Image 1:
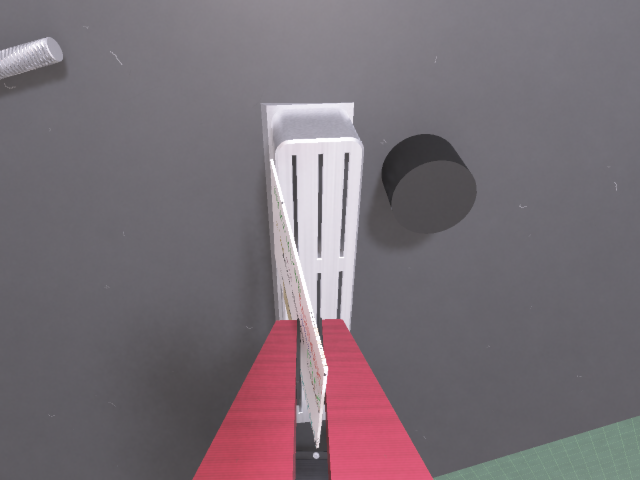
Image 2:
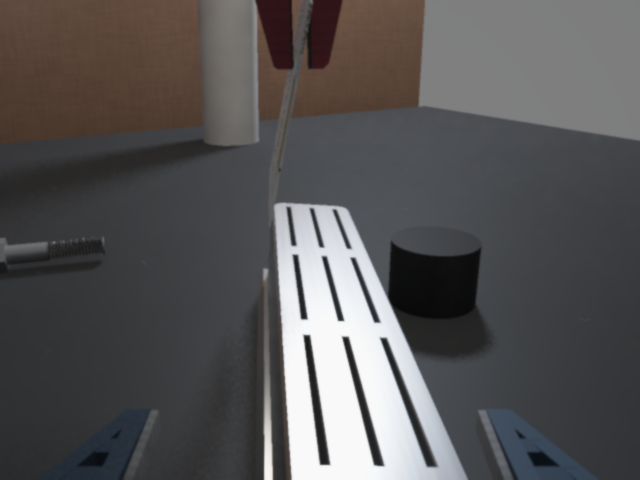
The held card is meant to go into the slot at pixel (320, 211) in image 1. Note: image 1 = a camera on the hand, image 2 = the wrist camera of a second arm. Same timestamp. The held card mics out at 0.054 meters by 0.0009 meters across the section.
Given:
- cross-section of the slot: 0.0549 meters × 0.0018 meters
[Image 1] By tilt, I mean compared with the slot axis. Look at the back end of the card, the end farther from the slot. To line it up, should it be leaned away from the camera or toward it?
Toward it

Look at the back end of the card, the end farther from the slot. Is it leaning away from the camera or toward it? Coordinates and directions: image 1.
Away

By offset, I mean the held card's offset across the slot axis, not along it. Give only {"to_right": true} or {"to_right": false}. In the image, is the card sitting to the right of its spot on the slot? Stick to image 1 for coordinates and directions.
{"to_right": false}

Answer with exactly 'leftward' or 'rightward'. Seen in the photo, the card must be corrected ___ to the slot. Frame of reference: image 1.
rightward

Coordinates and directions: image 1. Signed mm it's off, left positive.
19.7 mm

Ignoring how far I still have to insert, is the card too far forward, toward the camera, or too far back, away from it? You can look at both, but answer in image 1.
It's too far forward.

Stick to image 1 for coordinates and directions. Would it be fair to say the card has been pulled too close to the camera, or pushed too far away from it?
pulled

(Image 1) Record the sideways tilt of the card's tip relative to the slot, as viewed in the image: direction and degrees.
Left, 5°
